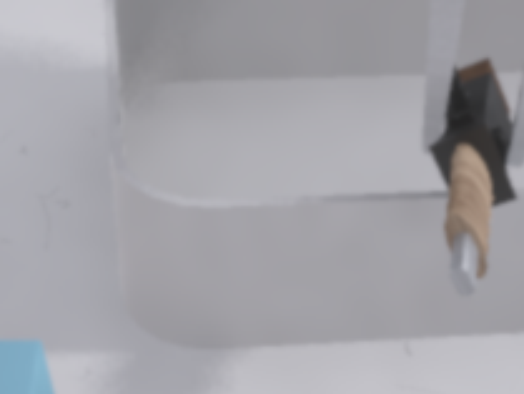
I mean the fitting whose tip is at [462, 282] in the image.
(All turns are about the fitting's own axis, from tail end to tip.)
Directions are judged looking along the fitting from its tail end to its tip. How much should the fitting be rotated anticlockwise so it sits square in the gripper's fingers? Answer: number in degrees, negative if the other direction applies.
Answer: 32
